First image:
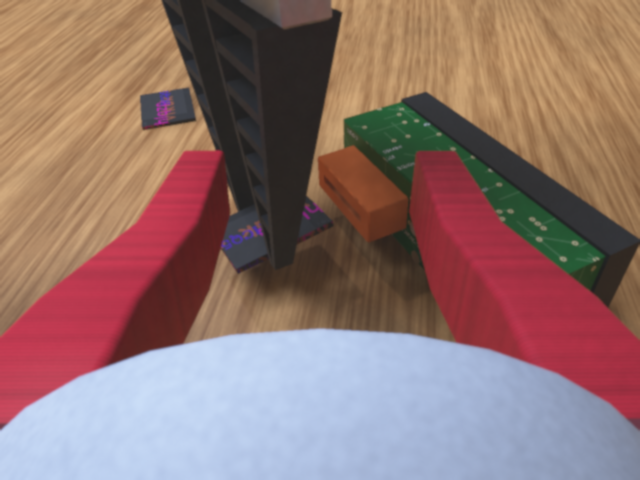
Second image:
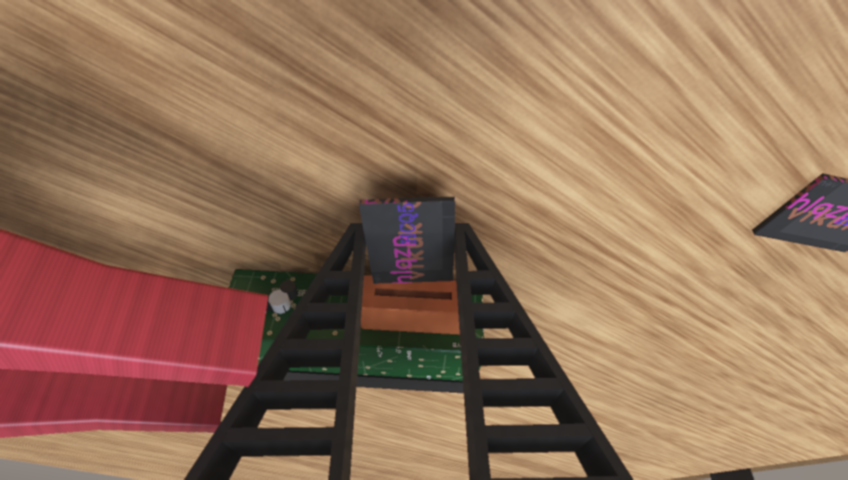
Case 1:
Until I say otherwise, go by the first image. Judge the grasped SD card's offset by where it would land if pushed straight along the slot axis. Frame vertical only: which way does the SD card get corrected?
Toward the bottom
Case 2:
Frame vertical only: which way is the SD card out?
Toward the top
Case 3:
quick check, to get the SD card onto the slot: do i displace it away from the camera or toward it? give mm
away from the camera, 0.7 mm
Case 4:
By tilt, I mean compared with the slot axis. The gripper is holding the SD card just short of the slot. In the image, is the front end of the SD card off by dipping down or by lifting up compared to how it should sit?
up
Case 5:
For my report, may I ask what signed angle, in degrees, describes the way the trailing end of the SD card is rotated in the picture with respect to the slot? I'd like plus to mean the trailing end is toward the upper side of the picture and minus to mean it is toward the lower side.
-6°
